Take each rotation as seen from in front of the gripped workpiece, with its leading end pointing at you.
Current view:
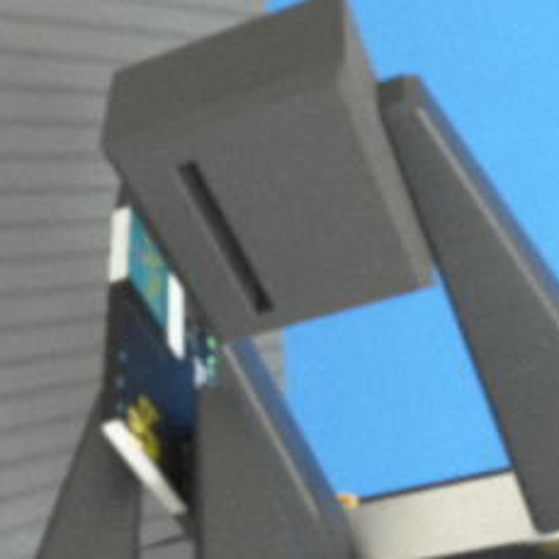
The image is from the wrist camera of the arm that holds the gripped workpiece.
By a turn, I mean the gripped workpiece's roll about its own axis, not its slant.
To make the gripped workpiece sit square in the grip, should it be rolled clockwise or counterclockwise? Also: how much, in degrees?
25.6° counterclockwise
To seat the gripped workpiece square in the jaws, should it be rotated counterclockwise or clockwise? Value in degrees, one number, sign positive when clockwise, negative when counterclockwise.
-25.6
